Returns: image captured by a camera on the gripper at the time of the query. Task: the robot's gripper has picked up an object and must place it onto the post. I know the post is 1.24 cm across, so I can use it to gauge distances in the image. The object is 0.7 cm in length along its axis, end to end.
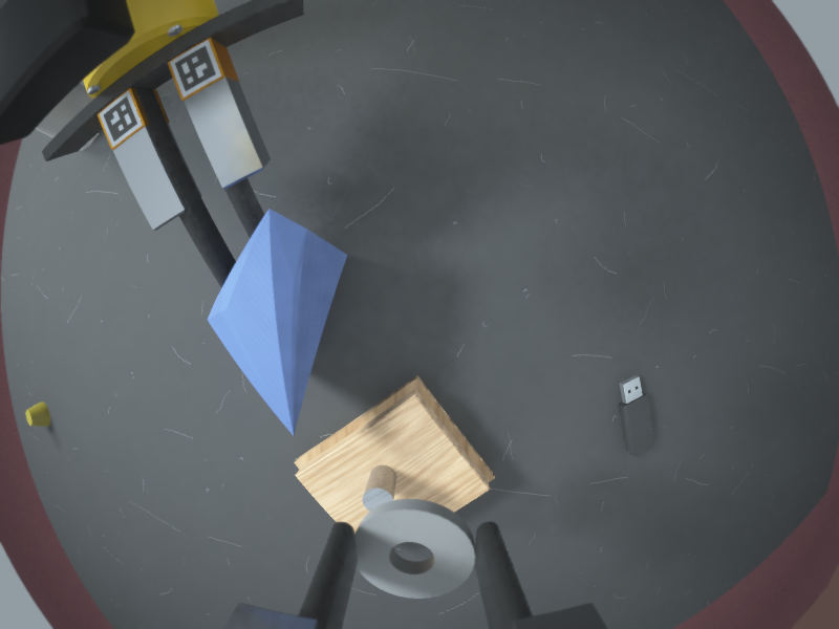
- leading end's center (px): [414, 546]
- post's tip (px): [377, 501]
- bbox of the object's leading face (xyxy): [357, 498, 474, 585]
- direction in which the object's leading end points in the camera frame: [0.12, 0.03, 0.99]
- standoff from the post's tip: 33 mm
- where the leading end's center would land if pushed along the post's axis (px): [415, 496]
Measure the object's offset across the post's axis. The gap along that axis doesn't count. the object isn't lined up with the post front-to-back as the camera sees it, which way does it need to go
back, away from the camera
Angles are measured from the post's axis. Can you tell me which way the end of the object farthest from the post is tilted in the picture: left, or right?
Left
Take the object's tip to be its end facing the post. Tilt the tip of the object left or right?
Left
